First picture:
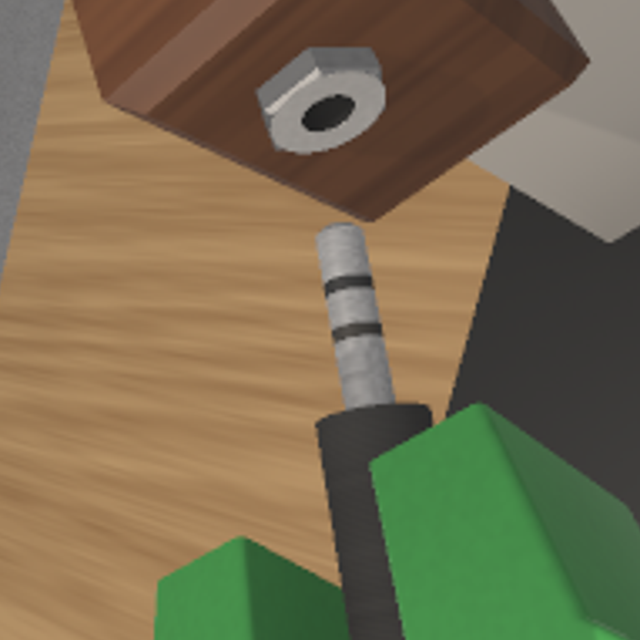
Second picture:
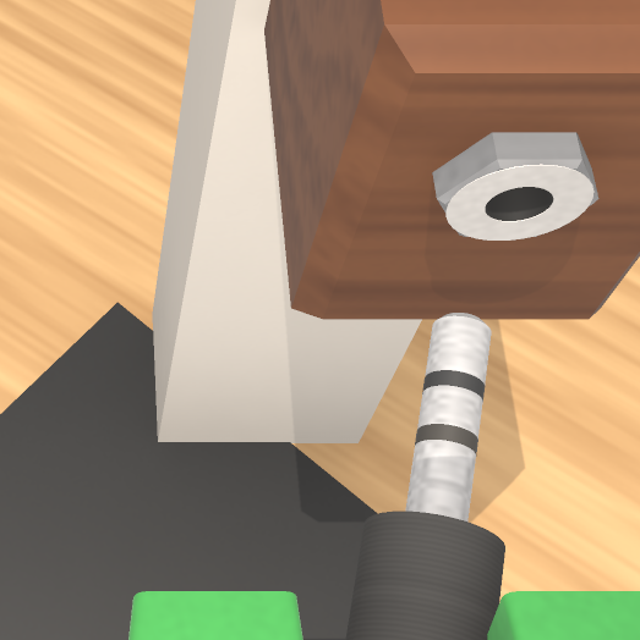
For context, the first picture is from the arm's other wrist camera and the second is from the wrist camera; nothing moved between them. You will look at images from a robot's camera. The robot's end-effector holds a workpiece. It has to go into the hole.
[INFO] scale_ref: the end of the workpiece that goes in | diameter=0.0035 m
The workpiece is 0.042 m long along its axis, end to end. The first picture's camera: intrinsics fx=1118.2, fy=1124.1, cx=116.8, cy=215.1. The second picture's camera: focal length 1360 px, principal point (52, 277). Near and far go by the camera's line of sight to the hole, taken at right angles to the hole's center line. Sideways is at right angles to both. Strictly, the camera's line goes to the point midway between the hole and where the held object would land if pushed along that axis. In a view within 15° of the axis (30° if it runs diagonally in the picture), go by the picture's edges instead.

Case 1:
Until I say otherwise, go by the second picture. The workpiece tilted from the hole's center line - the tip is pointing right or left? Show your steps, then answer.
Tip at (462, 321)
10 mm back along its center line: (442, 472)
If it were straight, that would be at (488, 474)
The difference has a component of 44.4 px left
At about 17.76 px/mm, that's 44.4 / 17.76 = 2.5 mm
Its back end leans asin(2.5 / 10) = 14° that way, so its tip points right
=> Right
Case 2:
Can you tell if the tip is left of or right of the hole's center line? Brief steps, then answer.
Tip at (462, 321), hole at (518, 204)
Gap along the axis ≈ 7.1 mm
Pushed straight in, it lands at (446, 223)
Its miss has a component of 74.7 px left
Scale that way ≈ 16.51 px/mm
Offset = 74.7 / 16.51 = 4.5 mm
=> Left
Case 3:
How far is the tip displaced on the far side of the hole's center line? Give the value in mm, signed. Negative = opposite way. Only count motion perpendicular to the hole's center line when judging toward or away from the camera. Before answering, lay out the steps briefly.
The second picture: tip at (462, 321), hole at (518, 204)
The first picture: tip at (338, 228), hole at (328, 113)
Let g be the gap along the axis, d the offset away from the second picture's camera, and s the offset to the right in the second picture
s ≈ -4.5 mm
In the second picture it looks 6.5 mm out along the axis: 0.86 g + 0.5 d + 0.01 s = 6.5
In the first picture it looks -2.8 mm across the axis (right is positive): 0.68 d + 0.73 s = -2.8
Solving: g = 7.2 mm, d = 0.7 mm
=> +0.7
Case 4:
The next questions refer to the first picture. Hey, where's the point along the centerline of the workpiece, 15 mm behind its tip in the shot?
(375, 431)
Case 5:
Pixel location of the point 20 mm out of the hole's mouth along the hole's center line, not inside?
(434, 347)
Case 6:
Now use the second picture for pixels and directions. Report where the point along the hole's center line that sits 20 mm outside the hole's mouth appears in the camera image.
(578, 507)
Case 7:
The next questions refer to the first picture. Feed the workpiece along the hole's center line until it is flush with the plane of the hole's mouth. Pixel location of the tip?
(306, 153)
